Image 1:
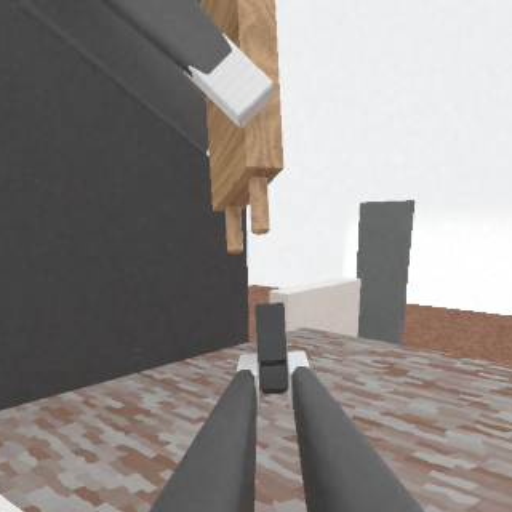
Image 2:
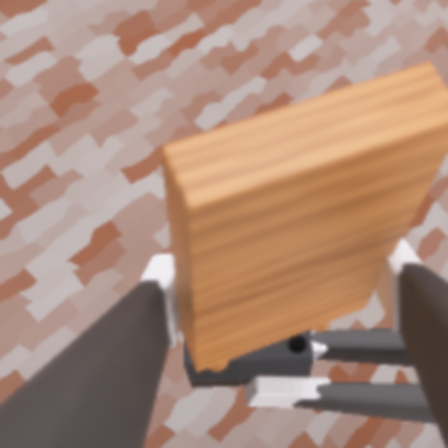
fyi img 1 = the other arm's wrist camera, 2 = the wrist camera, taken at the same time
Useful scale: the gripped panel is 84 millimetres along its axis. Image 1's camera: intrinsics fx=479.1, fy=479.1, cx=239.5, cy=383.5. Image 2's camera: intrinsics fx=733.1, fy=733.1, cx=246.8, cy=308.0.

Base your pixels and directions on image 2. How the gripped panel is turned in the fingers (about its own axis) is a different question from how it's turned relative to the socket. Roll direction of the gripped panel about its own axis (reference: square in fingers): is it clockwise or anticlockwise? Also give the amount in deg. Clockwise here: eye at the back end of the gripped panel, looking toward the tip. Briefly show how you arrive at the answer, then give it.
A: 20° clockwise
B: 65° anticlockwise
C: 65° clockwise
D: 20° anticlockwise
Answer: Across its tip, its midline runs from [206, 364] to [327, 318]
Square in the fingers, that would run from [201, 343] to [333, 339]
So it's rolled about 20° anticlockwise
Final answer: D

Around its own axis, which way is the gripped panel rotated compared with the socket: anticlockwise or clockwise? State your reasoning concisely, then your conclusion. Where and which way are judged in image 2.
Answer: Across its tip, its midline runs from [206, 364] to [327, 318]
Matched to the socket, that would run from [201, 343] to [333, 339]
So it's rolled about 20° anticlockwise
Final answer: anticlockwise

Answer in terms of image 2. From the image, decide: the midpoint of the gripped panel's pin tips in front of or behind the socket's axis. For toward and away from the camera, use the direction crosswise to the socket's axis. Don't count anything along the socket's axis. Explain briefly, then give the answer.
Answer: Image 2: tip at [268, 341], socket at [247, 346]
Image 1: tip at [247, 243], socket at [269, 311]
Let g be the gap along the axis, d the offset away from image 2's camera, and s the offset to the right in image 2
s ≈ 5.1 mm
In image 2 it looks 0.9 mm out along the axis: 0.32 g + 0.95 d - 0.04 s = 0.9
In image 1 it looks 21.0 mm out along the axis: 0.99 g + 0.14 s = 21.0
Solving: g = 20.5 mm, d = -5.7 mm
Final answer: in front

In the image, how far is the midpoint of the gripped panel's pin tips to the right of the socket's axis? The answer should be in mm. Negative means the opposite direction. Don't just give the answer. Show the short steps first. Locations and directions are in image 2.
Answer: Tip at [268, 341], socket at [247, 346]
Gap along the axis ≈ 20.5 mm
Pushed straight in, it lands at [267, 366]
Its miss has a component of 19.2 px to the right
Scale that way ≈ 3.79 px/mm
Offset = 19.2 / 3.79 = 5.1 mm
Final answer: 5.1

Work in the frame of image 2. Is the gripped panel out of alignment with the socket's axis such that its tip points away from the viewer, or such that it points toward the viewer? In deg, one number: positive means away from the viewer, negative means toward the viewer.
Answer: 0
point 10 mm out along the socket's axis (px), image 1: [268, 280]
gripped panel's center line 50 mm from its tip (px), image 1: [237, 72]
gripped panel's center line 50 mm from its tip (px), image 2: [289, 247]
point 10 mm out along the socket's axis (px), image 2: [247, 333]
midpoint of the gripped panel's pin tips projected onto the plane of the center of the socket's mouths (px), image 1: [250, 310]

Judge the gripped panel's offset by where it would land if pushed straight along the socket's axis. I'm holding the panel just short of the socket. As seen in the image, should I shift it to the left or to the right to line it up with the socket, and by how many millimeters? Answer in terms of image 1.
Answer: To the right, 6.0 mm
